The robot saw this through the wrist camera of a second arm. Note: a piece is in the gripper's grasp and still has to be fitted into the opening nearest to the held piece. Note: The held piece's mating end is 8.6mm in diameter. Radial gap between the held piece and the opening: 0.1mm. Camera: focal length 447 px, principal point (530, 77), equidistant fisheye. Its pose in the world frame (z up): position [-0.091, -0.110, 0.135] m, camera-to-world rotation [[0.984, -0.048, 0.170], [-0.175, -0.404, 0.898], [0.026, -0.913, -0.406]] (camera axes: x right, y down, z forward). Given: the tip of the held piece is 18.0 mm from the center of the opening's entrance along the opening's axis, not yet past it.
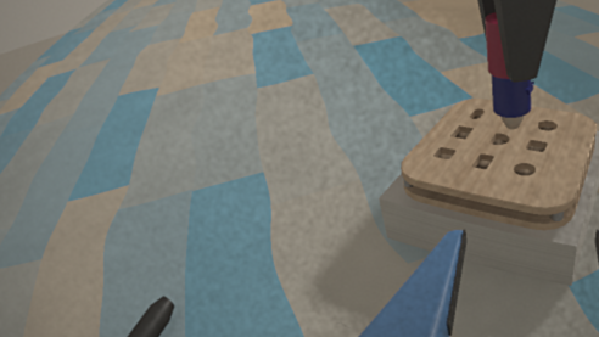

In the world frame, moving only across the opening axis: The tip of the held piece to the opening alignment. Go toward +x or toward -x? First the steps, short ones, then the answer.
Move to the right ≈ 4.8 mm, along [0.99, -0.16, 0.00]
Move away from the viewer ≈ -2.7 mm, along [0.16, 0.99, 0.00]
x: 4.8 × 0.99 + -2.7 × 0.16 = 4.3 mm
Answer: +x

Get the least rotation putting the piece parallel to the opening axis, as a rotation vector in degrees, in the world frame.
[-1, 2, 0]

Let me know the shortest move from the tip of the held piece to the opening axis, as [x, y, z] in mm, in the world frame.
[4.3, -3.4, 0.0]

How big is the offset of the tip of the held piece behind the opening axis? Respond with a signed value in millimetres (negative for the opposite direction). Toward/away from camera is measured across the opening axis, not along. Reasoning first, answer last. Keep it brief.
Leading end at (512, 126), opening at (524, 169)
Gap along the axis ≈ 18.0 mm
Pushed straight in, it lands at (512, 165)
Its miss has a component of 4.0 px away from the viewer
Scale that way ≈ 1.47 px/mm
Offset = 4.0 / 1.47 = 2.7 mm
Answer: 2.7

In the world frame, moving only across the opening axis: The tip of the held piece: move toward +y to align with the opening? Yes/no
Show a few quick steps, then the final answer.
Move to the right ≈ 4.8 mm, along [0.99, -0.16, 0.00]
Move away from the viewer ≈ -2.7 mm, along [0.16, 0.99, 0.00]
y: 4.8 × -0.16 + -2.7 × 0.99 = -3.4 mm
Answer: No

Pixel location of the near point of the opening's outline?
(524, 176)

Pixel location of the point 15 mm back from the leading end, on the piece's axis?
(511, 90)

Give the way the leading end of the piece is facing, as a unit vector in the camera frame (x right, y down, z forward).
[0.01, 0.91, 0.42]

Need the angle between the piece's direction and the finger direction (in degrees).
2 deg
